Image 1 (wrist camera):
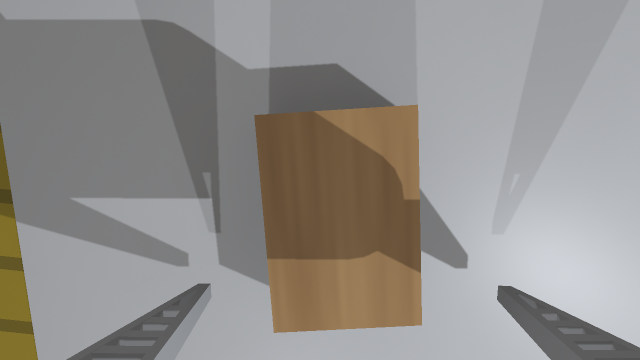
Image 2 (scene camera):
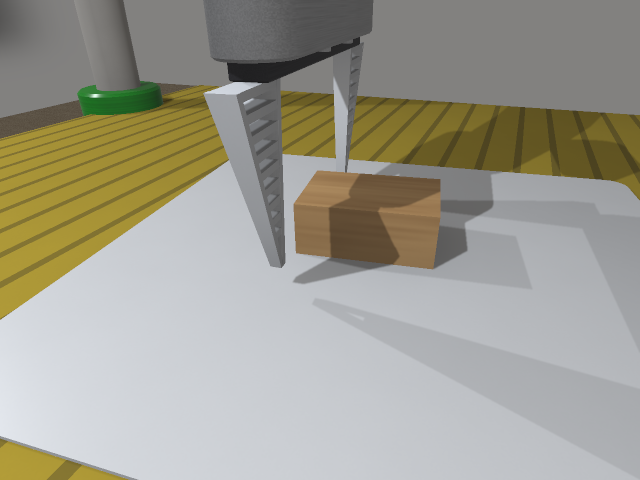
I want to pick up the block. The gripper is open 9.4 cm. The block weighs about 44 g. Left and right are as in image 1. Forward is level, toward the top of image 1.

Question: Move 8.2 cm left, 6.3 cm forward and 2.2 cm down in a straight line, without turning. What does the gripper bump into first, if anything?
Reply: The block
